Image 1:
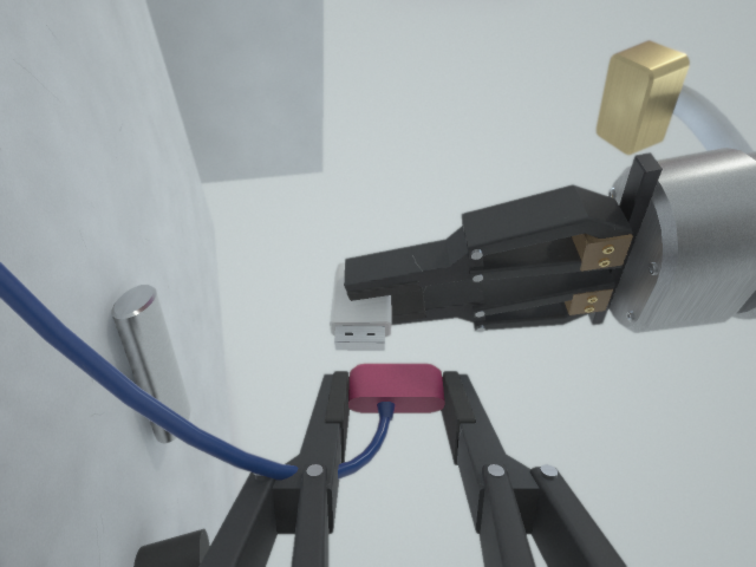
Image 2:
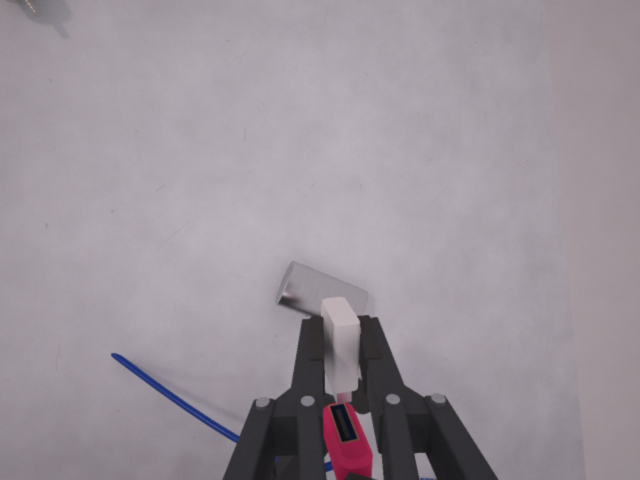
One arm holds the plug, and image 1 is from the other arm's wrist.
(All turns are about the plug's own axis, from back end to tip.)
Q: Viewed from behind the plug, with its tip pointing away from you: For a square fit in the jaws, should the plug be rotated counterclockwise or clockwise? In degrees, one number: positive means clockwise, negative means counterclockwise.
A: +13
